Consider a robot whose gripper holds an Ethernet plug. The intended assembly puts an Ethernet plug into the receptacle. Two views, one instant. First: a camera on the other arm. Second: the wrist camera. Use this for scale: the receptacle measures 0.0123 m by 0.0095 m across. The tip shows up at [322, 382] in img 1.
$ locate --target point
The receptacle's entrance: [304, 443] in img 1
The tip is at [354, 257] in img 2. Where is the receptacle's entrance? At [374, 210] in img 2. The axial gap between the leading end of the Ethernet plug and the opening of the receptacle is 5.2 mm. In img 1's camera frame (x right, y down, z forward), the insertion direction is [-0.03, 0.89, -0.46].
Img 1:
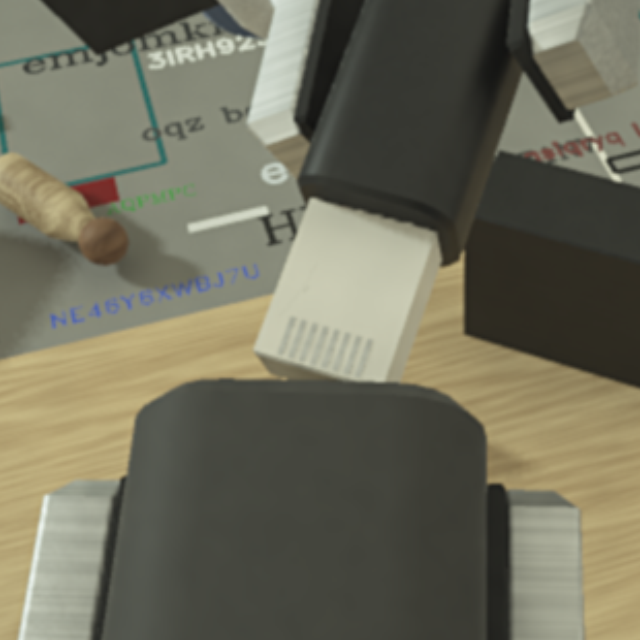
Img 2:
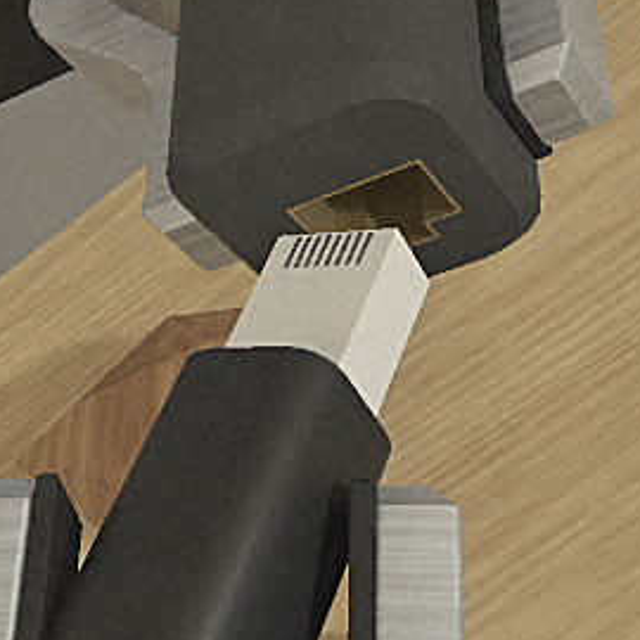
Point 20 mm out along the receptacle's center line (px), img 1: [319, 243]
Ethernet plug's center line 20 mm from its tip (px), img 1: [395, 178]
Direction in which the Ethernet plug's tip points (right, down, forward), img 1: [-0.31, 0.91, -0.26]
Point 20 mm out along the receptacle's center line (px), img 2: [379, 412]
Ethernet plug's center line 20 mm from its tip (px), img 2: [267, 453]
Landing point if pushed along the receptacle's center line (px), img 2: [353, 208]
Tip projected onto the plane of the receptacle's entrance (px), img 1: [318, 438]

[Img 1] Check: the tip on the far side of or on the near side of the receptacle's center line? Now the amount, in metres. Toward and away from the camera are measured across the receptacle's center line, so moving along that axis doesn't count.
0.0013 m to the near side

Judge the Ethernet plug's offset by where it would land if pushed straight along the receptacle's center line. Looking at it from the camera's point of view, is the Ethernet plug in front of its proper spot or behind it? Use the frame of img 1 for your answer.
front

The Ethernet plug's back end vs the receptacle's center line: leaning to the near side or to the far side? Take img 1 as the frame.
Near side

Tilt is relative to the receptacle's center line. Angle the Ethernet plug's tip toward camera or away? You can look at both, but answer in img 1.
toward

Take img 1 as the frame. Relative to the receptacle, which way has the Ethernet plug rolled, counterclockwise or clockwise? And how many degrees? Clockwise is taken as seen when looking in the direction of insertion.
3° clockwise

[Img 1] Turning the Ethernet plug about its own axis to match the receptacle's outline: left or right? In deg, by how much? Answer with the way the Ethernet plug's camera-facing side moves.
3° right

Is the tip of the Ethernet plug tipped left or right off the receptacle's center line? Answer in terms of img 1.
Left

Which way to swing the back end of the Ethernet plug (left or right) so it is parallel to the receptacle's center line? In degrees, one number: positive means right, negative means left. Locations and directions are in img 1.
-15

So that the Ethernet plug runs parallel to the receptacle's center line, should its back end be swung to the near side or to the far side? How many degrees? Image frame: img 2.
2° to the far side

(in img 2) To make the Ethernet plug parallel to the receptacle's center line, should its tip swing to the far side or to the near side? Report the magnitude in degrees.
2° to the near side
